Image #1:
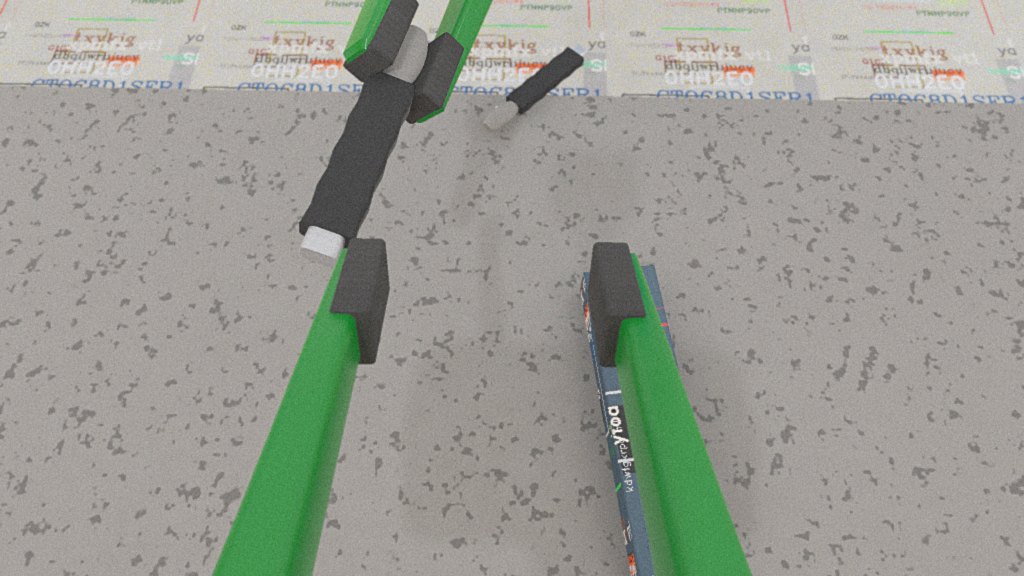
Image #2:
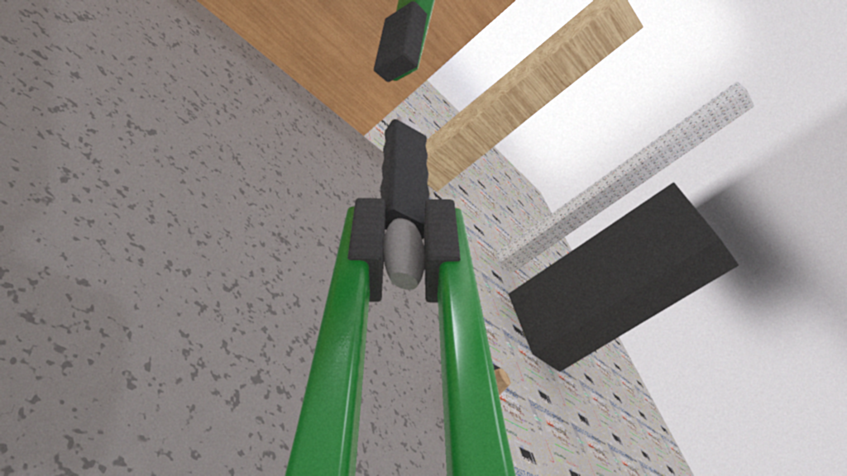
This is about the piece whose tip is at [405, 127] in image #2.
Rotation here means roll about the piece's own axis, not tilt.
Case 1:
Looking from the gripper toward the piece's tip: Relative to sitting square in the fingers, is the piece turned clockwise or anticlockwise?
clockwise
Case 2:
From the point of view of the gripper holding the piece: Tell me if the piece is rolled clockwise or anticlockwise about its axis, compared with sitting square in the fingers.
clockwise
